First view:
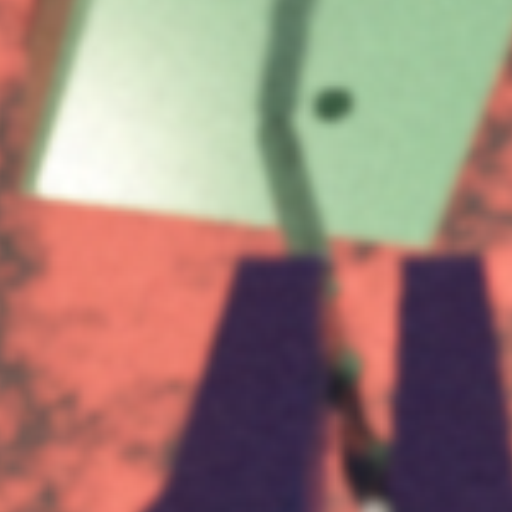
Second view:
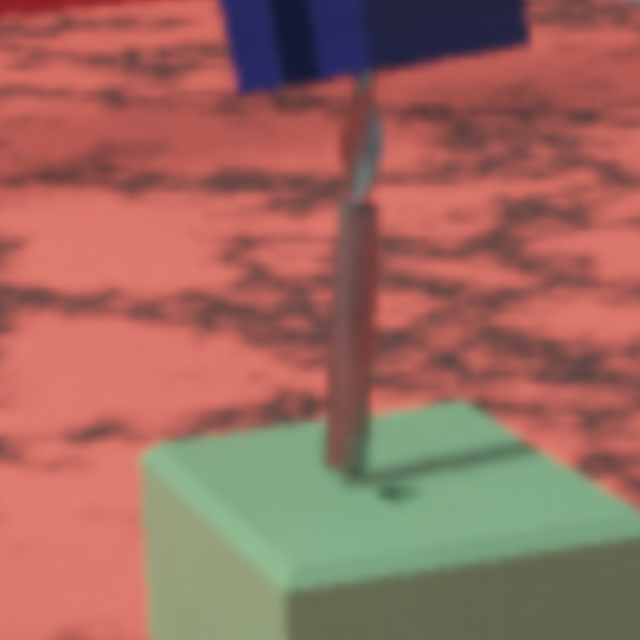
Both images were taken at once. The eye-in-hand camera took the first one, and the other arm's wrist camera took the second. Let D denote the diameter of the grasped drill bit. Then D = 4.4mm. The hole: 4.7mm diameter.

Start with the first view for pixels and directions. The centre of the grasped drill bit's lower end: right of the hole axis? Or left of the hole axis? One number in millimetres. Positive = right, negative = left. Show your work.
Leading end at [275, 131], hole at [333, 104]
Gap along the axis ≈ 1.5 mm
Pushed straight in, it lands at [274, 124]
Its miss has a component of 61.8 px left
Scale that way ≈ 9.44 px/mm
Offset = 61.8 / 9.44 = 6.5 mm
=> -6.5

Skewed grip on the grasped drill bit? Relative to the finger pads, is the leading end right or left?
left

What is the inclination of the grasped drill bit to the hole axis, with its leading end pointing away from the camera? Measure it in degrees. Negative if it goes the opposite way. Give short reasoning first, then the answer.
Leading end at [275, 131]
50 mm back along its center line: [363, 448]
If it were straight, that would be at [347, 501]
The difference has a component of 44.9 px toward the camera
At about 9.13 px/mm, that's 44.9 / 9.13 = 4.9 mm
Its rear end leans asin(4.9 / 50) = 6° that way, so its leading end points away from the camera
=> 6

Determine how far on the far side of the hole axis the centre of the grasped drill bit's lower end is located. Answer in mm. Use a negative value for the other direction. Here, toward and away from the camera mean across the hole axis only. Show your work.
The first view: leading end at [275, 131], hole at [333, 104]
The second view: leading end at [345, 468], hole at [401, 493]
Let g be the gap along the axis, d the offset away from the first view's camera, and s the offset to the right in the first view
s ≈ -6.5 mm
In the first view it looks 1.2 mm out along the axis: 0.58 g + 0.81 d + 0.03 s = 1.2
In the second view it looks 2.5 mm out along the axis: 0.96 g - 0.22 d - 0.2 s = 2.5
Solving: g = 1.4 mm, d = 0.7 mm
=> 0.7

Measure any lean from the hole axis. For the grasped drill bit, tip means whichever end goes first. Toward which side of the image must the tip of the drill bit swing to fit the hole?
Right

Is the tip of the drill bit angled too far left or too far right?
Too far left
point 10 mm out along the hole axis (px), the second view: [396, 391]
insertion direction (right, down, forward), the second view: [0.05, 0.99, 0.11]
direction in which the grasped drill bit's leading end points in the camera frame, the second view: [-0.05, 1.00, 0.07]
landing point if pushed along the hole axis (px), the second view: [346, 483]
